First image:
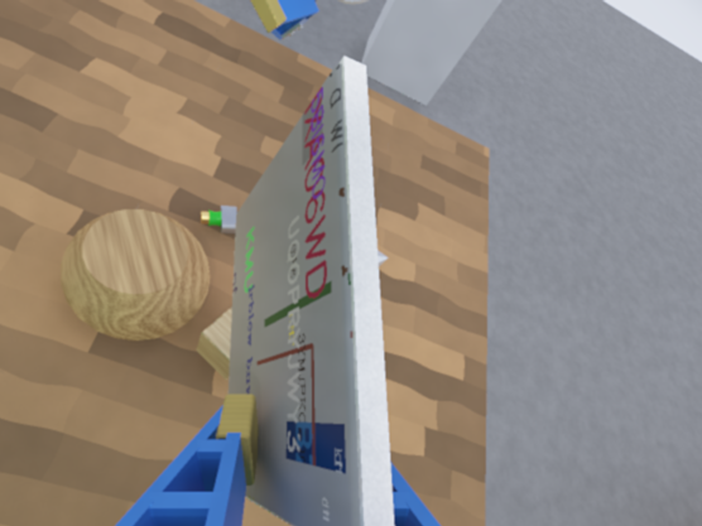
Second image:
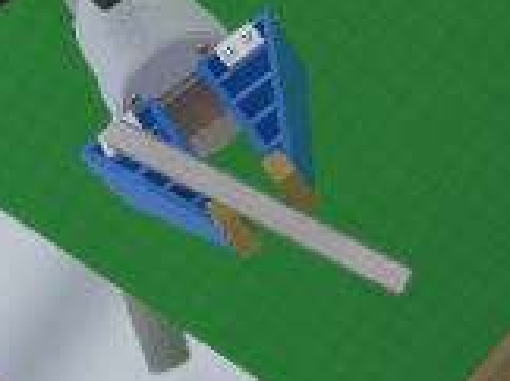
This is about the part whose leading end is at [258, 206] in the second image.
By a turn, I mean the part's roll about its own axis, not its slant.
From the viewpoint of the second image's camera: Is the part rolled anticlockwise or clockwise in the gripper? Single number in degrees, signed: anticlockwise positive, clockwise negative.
26
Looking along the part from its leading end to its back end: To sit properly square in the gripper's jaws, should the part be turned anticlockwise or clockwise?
Clockwise
